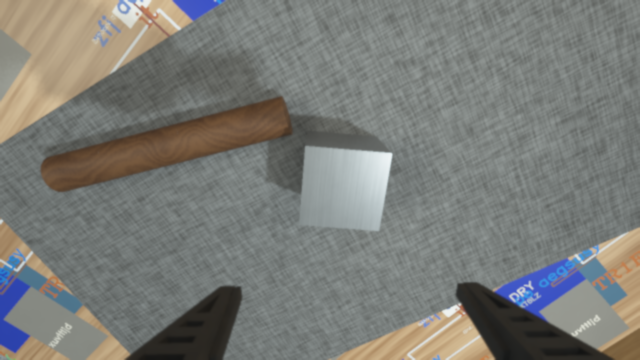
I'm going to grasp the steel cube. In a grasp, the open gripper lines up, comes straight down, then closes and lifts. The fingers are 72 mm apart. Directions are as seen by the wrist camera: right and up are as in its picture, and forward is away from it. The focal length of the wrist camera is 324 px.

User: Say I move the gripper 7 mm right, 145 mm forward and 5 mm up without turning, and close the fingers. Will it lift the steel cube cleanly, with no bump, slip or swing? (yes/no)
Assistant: no

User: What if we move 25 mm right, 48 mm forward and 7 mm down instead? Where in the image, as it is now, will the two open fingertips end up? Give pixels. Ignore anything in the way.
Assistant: (318, 271) and (466, 269)

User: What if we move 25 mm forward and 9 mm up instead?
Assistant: (256, 248) and (430, 245)

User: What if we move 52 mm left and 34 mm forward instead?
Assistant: (142, 266) and (306, 263)
